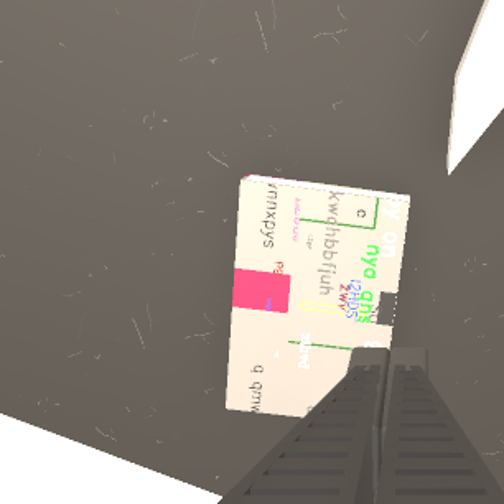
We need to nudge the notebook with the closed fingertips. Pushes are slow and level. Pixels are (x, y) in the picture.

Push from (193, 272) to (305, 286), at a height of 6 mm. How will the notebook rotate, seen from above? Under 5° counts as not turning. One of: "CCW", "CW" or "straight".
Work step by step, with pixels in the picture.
In the picture, it goes mostly right.
The center of mass is at (315, 304).
The push's line passes above the center of mass.
Pushing right, above the center of mass, turns it clockwise.
Answer: CW
